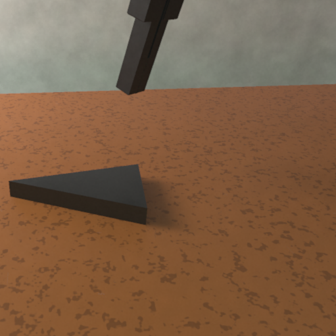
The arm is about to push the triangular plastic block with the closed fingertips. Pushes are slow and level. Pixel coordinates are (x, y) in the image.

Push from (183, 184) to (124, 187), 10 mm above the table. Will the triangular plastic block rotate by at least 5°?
No.
